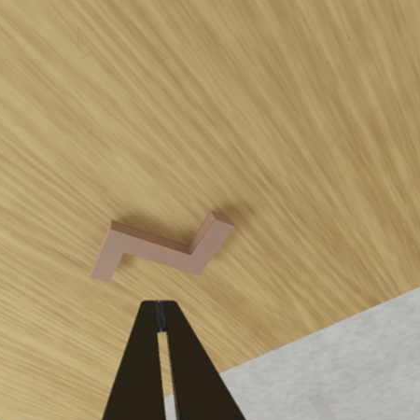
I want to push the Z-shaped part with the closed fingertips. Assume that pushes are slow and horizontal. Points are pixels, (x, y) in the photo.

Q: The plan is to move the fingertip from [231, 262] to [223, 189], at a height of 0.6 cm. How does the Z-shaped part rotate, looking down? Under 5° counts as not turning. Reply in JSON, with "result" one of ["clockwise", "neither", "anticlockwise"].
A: {"result": "anticlockwise"}
